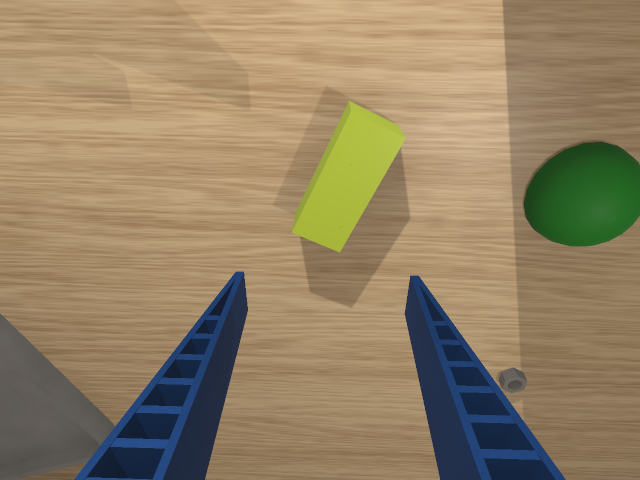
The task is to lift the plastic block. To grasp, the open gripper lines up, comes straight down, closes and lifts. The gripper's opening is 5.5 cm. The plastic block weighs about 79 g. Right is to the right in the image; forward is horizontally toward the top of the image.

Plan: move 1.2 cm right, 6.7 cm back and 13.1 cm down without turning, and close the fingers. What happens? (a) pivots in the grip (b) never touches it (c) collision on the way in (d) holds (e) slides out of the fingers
b

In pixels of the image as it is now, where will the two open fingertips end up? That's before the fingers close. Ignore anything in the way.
(305, 254) and (382, 256)

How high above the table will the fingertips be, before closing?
1.4 cm

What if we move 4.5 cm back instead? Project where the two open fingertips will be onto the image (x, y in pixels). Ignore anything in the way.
(256, 382) and (394, 385)

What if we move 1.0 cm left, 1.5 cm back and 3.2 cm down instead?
(240, 273) and (368, 275)

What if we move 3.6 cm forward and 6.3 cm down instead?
(265, 137) and (392, 139)

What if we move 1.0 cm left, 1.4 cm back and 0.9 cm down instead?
(227, 305) and (372, 308)
